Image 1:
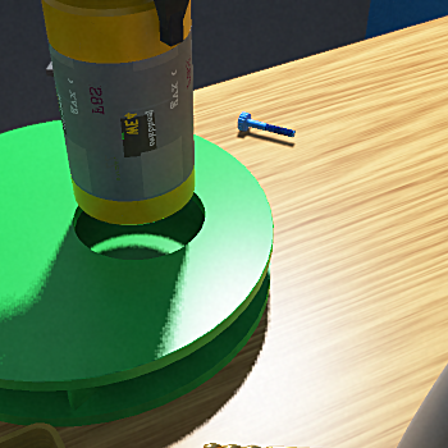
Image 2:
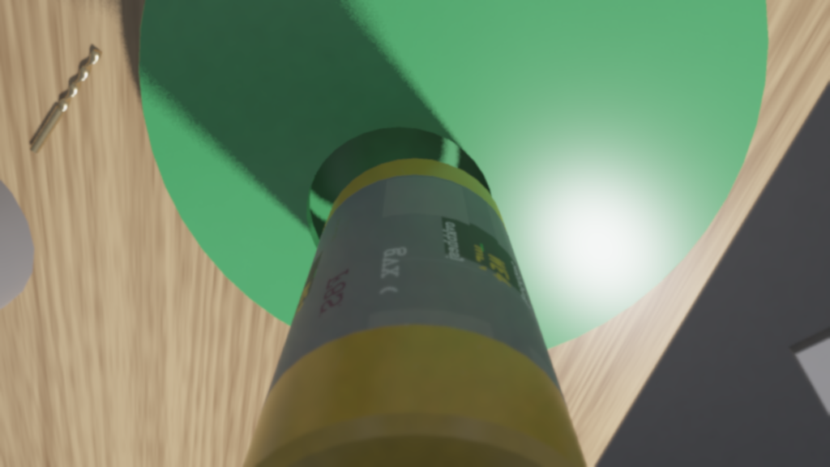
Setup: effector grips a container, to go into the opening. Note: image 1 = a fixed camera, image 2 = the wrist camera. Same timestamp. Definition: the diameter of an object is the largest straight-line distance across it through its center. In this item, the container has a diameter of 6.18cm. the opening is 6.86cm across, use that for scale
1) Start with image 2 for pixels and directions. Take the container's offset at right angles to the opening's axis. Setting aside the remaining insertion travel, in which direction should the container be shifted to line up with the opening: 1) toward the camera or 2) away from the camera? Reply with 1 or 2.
1
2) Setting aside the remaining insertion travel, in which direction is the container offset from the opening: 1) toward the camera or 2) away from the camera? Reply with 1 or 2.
2
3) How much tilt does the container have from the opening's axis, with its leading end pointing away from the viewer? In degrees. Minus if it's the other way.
0
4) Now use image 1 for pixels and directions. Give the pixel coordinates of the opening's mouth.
[138, 215]
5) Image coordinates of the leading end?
[134, 189]
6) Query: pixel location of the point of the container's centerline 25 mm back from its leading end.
[130, 147]
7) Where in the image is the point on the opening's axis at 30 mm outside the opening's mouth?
[134, 167]
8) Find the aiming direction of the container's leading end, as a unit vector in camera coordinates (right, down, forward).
[0.06, 0.70, 0.71]
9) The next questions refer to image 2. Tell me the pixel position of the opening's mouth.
[400, 218]
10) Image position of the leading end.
[414, 241]
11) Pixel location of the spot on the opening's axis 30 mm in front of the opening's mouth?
[397, 260]
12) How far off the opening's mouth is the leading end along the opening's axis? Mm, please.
12.6 mm
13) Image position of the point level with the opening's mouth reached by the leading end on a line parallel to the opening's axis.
[414, 224]
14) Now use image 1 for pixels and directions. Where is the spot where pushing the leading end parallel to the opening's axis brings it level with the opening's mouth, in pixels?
[136, 208]
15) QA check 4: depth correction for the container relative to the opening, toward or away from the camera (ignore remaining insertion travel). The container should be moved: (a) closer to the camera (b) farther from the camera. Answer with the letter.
a
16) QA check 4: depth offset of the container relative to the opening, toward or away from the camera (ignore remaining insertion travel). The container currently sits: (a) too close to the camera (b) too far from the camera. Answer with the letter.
b
